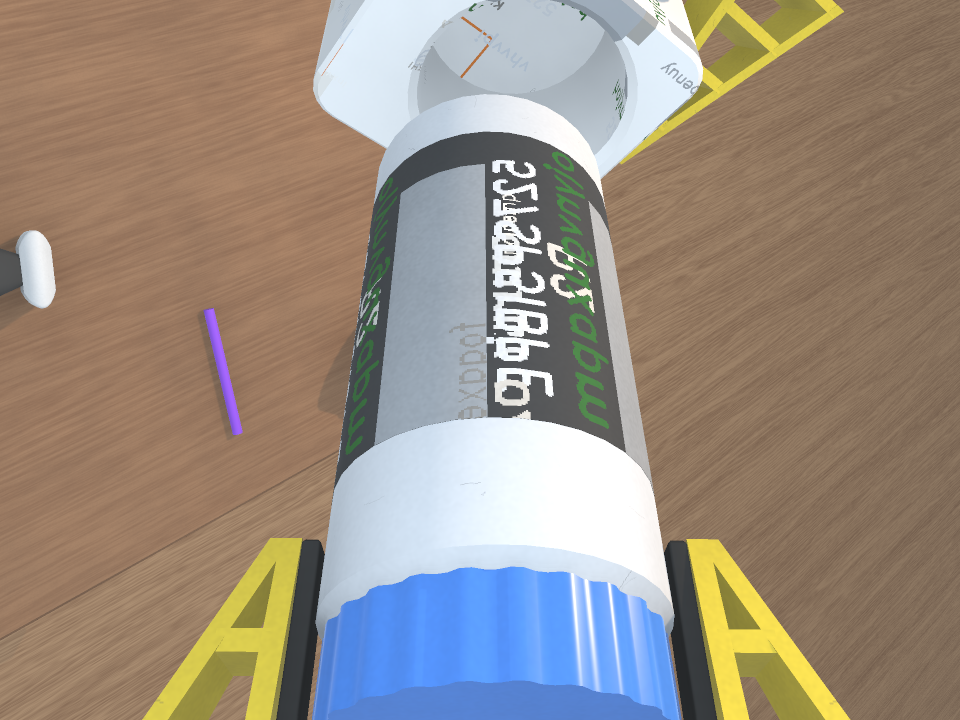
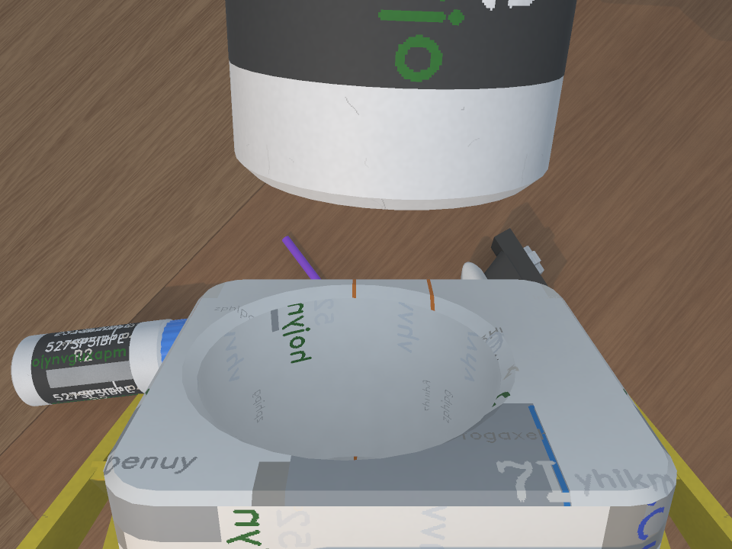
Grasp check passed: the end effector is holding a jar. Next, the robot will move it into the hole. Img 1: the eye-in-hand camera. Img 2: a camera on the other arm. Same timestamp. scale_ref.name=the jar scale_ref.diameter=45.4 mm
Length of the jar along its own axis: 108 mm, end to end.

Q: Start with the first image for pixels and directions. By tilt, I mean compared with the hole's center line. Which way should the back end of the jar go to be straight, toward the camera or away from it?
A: Away from the camera, by 3°.
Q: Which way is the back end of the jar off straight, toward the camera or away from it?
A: Toward the camera, by 3°.
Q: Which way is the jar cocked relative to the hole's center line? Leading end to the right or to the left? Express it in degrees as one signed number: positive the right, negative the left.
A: 0
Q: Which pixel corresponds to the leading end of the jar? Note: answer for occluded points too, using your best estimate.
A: (488, 189)
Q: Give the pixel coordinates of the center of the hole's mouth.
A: (522, 104)
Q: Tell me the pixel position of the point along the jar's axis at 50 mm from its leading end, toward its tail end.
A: (490, 373)
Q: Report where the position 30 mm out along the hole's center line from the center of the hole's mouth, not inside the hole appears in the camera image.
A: (527, 190)
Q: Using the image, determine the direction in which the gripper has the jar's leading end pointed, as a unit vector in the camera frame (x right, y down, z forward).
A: [0.00, -0.74, 0.67]
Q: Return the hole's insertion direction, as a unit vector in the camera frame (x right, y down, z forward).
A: [0.00, -0.78, 0.62]
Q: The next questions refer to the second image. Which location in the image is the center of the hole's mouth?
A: (349, 351)
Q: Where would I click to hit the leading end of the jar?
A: (390, 162)
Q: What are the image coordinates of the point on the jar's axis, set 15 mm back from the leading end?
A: (395, 56)
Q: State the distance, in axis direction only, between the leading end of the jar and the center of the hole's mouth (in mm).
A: 29.6 mm
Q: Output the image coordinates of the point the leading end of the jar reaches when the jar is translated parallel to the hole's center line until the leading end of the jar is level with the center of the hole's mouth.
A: (387, 336)
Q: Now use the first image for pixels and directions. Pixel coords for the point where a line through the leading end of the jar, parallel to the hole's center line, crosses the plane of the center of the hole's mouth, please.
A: (487, 105)
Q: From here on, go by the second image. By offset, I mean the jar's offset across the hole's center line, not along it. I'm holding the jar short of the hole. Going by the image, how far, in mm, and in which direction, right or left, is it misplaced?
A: 6.2 mm, right
